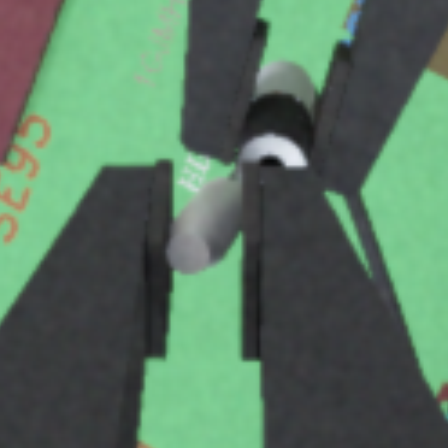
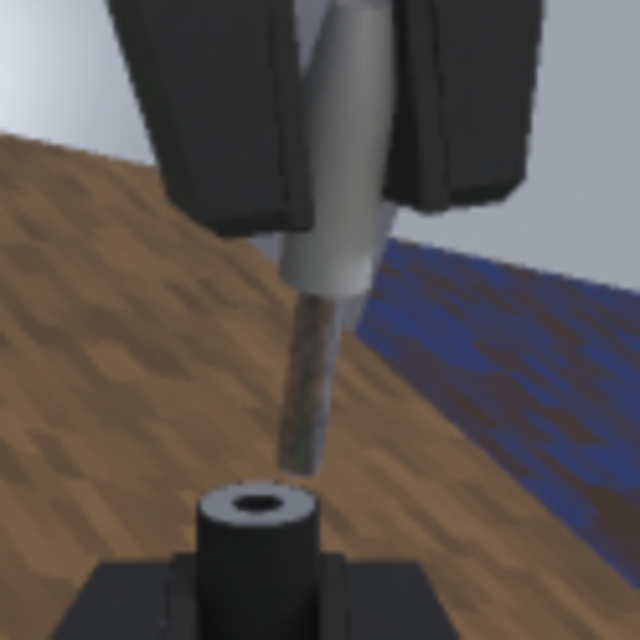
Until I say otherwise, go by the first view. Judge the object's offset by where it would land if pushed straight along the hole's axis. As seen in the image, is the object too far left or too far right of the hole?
Too far left
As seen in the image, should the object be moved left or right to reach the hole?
Right
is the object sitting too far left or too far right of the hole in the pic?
too far left
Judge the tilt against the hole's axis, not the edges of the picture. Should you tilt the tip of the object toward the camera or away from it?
toward
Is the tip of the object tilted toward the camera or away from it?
away
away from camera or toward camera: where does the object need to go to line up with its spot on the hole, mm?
toward camera, 0.9 mm
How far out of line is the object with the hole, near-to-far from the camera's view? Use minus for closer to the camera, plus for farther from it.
+0.9 mm
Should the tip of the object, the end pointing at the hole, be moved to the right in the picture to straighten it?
No
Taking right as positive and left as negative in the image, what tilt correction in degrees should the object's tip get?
-6°
